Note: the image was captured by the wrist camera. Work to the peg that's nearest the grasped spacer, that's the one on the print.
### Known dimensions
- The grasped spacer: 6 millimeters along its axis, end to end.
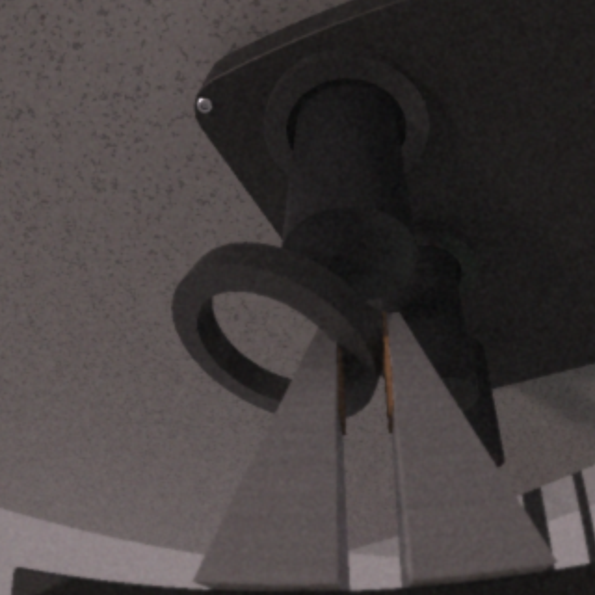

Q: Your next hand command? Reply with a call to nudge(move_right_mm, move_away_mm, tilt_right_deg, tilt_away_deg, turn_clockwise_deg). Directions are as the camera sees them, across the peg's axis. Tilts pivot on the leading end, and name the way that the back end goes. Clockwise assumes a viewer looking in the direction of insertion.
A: nudge(12.7, -12.5, 20, 5, 0)
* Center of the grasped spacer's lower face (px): (281, 330)
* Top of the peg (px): (349, 259)
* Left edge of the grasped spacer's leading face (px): (189, 302)
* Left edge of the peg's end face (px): (280, 257)
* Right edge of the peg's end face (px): (416, 262)
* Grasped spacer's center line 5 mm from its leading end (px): (270, 348)
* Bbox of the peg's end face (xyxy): [281, 206, 417, 303]
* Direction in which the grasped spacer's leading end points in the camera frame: [0.28, -0.72, 0.63]
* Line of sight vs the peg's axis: 45°
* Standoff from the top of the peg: 7.6 mm
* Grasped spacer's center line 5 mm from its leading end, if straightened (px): (279, 351)
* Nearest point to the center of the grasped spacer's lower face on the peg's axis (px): (350, 290)
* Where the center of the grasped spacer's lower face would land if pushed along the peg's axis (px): (283, 300)
